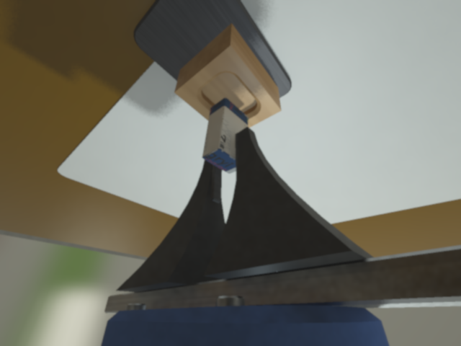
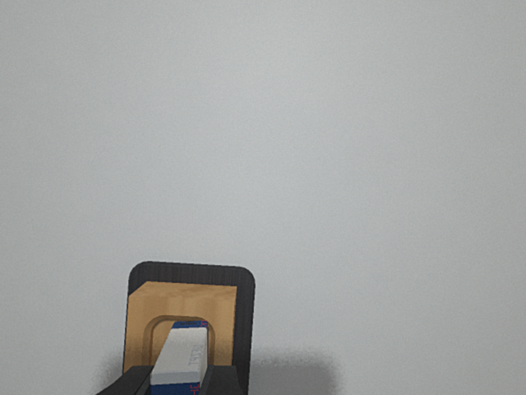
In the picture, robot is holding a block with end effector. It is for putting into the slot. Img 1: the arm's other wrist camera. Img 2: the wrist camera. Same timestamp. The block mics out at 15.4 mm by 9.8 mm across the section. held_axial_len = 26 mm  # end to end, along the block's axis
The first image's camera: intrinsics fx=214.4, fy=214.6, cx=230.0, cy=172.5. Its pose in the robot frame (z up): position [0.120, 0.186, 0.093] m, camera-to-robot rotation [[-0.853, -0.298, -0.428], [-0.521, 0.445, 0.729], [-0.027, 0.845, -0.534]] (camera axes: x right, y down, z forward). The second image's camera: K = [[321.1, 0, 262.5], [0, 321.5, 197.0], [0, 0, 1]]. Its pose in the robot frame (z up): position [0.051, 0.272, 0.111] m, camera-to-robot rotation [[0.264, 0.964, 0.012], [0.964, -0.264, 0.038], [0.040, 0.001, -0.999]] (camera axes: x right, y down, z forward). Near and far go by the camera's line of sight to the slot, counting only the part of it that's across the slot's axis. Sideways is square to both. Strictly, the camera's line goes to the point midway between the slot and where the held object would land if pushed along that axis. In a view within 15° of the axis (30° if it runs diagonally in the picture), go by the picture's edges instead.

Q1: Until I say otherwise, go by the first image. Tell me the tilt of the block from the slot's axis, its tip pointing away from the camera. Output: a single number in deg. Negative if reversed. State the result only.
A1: -2.6
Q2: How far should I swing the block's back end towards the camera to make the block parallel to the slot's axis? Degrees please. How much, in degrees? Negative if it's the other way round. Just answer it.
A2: 2.6
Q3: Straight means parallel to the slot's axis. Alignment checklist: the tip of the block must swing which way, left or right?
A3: left
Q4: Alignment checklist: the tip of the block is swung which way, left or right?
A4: right
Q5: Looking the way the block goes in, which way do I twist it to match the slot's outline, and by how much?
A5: Clockwise, 3.9°
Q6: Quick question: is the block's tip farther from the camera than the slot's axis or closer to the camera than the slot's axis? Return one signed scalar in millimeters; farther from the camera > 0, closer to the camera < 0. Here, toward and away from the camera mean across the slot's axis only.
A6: 6
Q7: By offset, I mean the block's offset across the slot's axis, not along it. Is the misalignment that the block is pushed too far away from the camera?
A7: Yes
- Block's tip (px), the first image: (229,112)
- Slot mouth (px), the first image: (229,102)
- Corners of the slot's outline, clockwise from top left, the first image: (196,94), (228,70), (261,108), (231,126)
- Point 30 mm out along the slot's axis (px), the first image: (227,159)
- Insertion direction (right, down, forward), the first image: [0.03, -0.84, 0.53]
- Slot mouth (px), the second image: (177,361)
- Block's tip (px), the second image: (190,347)
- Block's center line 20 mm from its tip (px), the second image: (180,389)
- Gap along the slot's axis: 0 mm
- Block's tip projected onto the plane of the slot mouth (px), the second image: (191,347)
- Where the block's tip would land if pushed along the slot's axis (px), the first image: (229,112)
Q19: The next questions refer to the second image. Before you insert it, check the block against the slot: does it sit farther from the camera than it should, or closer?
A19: Closer
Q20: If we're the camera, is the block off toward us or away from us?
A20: toward us
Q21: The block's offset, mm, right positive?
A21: 2 mm
